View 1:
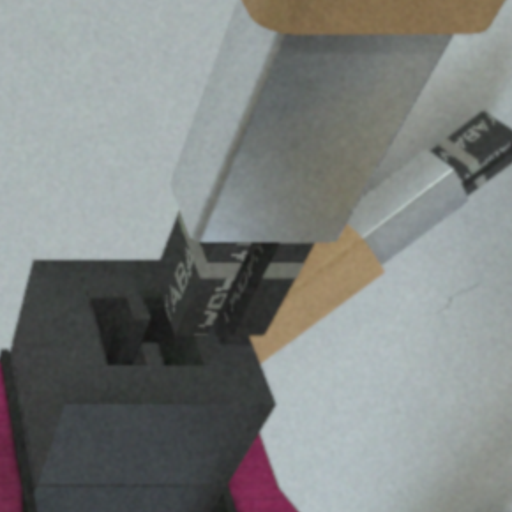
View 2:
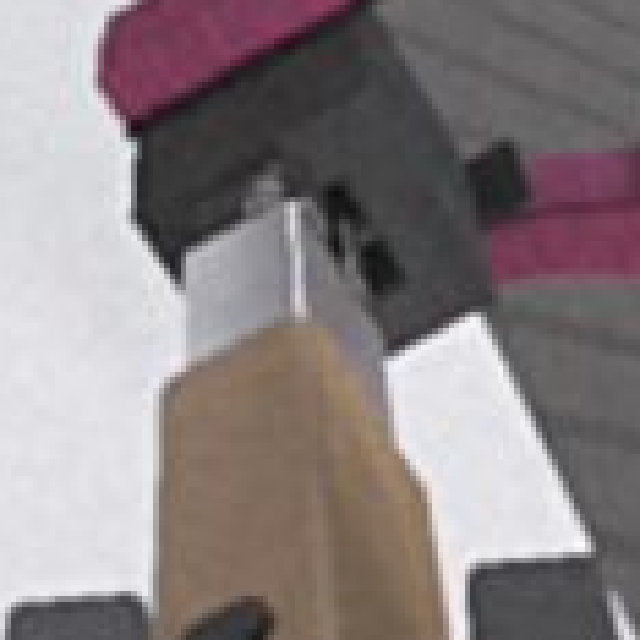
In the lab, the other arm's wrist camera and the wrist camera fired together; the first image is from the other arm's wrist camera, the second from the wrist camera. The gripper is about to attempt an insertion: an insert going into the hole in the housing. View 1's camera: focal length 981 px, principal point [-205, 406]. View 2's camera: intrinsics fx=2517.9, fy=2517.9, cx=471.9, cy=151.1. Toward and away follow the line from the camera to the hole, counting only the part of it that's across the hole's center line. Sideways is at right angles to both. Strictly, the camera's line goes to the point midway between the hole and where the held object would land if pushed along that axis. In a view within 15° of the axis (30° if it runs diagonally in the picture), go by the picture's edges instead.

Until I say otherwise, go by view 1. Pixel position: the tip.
[206, 306]

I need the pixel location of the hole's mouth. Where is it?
[147, 327]

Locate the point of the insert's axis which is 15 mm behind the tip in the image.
[268, 172]

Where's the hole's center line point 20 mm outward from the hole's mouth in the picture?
[219, 148]

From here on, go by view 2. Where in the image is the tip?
[279, 224]

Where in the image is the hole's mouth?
[316, 261]

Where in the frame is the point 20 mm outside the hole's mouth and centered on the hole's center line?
[332, 405]

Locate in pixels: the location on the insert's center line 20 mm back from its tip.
[289, 368]

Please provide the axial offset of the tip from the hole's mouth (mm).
2.5

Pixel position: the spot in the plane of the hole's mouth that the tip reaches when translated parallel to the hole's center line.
[277, 209]

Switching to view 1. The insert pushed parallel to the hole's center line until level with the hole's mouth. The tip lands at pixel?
[198, 325]

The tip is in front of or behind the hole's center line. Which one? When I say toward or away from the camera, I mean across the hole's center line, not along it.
Behind

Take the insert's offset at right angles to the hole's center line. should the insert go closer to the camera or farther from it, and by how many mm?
closer to the camera, 2.6 mm

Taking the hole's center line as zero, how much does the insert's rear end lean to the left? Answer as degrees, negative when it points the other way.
0.0

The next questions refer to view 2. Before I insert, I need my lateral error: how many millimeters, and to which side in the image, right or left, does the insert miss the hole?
2.3 mm, left
